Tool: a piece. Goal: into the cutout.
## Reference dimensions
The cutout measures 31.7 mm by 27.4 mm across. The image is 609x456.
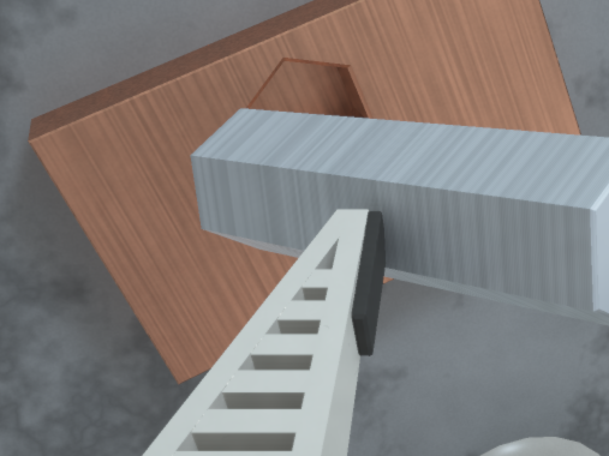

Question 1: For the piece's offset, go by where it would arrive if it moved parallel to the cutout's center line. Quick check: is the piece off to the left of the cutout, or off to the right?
It's off to the left.
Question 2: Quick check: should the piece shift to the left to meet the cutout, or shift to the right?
It should shift to the right.
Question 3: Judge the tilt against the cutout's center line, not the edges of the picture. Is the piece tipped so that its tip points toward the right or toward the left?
Its tip points toward the left.
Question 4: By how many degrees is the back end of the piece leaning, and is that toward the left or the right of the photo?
29°, toward the right.
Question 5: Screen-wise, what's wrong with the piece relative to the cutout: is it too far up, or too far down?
It's too far up on the screen.
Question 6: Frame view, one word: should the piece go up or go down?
down
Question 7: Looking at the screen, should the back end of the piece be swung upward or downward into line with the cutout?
downward
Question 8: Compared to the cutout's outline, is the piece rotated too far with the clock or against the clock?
with
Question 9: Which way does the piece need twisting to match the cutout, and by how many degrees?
Counterclockwise, 21°
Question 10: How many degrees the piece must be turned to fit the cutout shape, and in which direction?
21° counterclockwise
